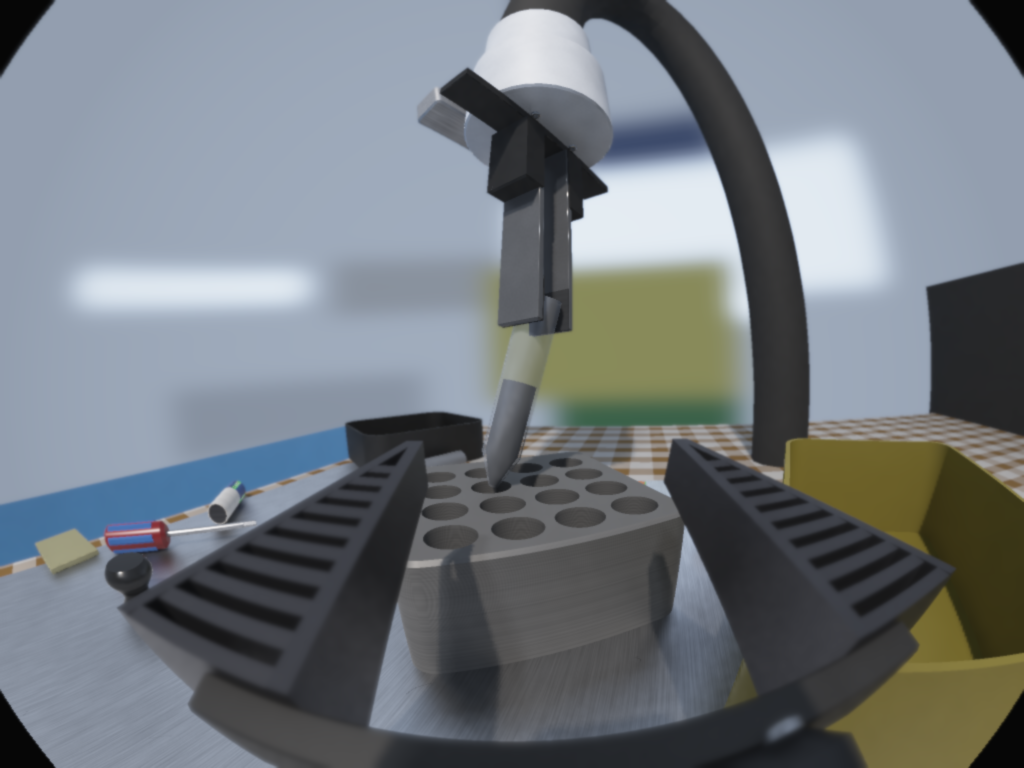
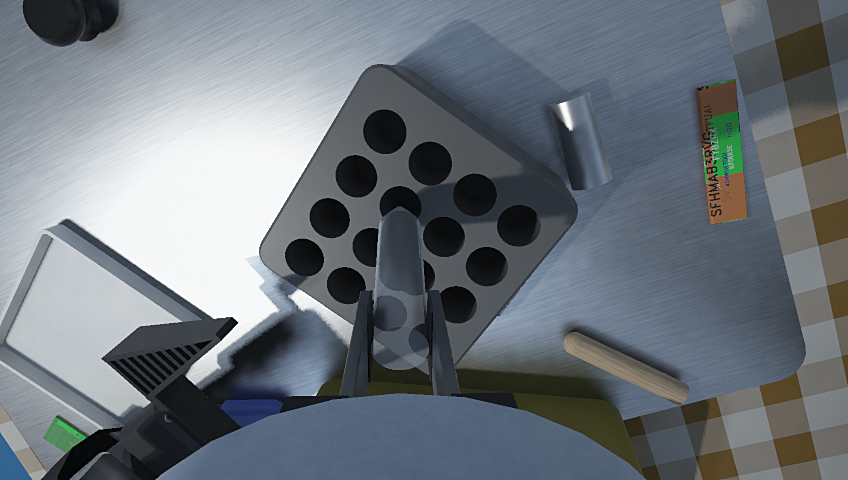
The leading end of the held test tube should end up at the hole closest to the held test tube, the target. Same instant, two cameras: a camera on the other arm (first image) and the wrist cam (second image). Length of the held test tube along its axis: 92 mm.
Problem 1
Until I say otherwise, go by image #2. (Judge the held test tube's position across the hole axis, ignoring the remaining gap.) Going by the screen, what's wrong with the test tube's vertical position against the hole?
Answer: It's low

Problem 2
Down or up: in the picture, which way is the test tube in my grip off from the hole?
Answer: down

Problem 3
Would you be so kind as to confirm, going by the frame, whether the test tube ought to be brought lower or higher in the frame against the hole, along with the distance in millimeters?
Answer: Higher, 1 mm

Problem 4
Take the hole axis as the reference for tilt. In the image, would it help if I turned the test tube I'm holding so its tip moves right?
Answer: Yes

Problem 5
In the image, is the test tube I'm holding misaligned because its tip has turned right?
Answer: No

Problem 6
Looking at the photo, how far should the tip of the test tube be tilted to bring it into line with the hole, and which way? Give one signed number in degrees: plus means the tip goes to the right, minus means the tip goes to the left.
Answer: 9°

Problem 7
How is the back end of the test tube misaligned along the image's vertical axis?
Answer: Tilted down

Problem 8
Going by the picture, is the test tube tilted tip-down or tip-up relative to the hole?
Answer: tip-up
